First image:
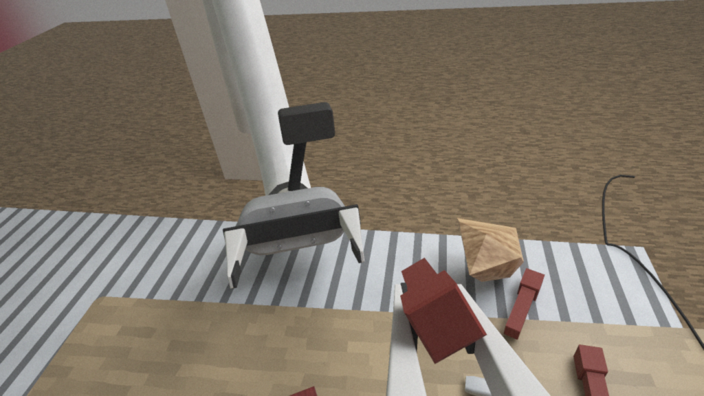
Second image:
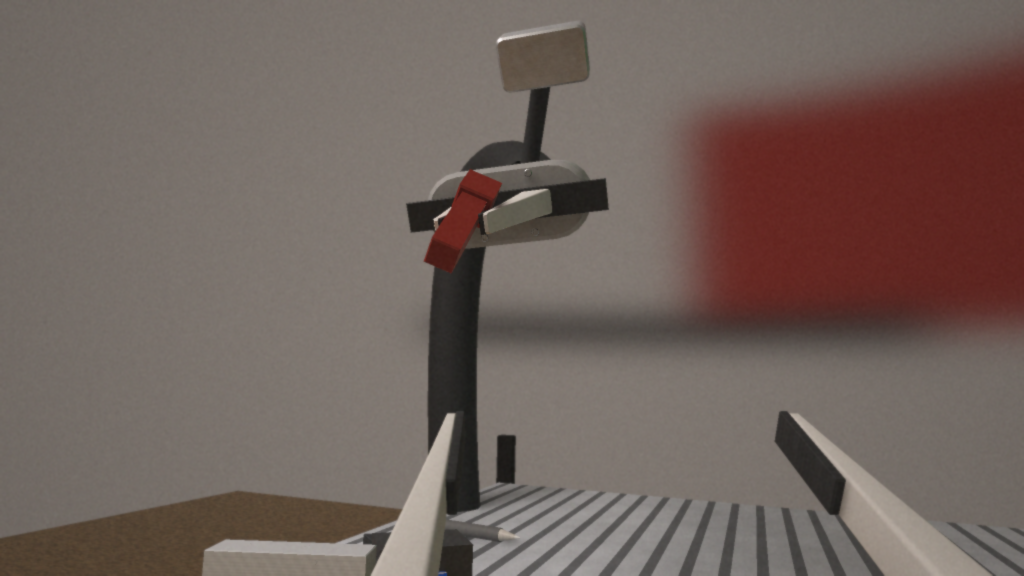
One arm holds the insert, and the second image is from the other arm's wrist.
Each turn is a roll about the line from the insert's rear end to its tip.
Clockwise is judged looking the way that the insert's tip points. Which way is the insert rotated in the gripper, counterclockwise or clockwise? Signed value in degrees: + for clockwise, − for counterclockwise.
-31
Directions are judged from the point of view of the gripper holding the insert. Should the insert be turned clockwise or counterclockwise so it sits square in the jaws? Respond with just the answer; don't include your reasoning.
Clockwise
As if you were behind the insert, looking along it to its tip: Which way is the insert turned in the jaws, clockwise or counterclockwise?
Counterclockwise
